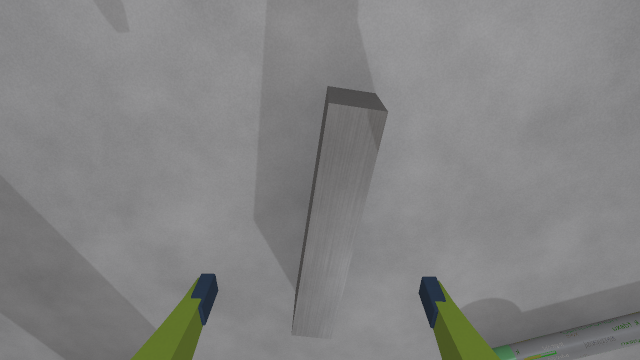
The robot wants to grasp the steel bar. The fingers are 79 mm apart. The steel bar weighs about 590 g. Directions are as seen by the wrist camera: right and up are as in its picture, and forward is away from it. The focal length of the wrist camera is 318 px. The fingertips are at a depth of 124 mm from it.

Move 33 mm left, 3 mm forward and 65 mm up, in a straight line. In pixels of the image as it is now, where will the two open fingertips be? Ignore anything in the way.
[136, 116] and [334, 119]

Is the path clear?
No

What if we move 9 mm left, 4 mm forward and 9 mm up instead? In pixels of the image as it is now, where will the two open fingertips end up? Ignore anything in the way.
[198, 256] and [395, 259]

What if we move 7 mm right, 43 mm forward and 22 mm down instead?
[256, 297] and [406, 299]

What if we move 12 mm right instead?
[248, 282] and [451, 284]

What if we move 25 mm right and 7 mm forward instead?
[283, 276] and [474, 278]

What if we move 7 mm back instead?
[211, 287] and [425, 290]

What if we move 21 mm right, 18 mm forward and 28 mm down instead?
[276, 331] and [453, 333]
